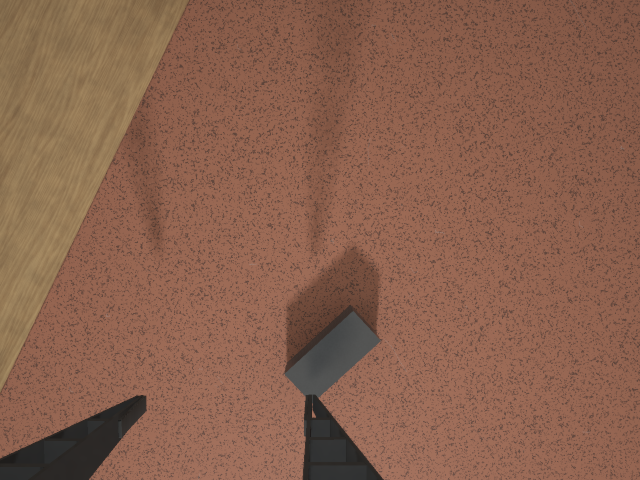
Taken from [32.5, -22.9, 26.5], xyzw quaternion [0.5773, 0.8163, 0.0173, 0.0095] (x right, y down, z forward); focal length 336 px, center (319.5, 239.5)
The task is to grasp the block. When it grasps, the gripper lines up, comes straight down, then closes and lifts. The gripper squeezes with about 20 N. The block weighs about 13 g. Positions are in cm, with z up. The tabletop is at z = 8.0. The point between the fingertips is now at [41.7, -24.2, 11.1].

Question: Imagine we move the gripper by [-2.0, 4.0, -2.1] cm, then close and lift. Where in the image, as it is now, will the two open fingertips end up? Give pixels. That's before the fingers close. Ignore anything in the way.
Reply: [250, 372] and [390, 371]

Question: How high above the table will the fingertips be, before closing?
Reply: 1.0 cm

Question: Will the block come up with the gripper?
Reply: Yes.
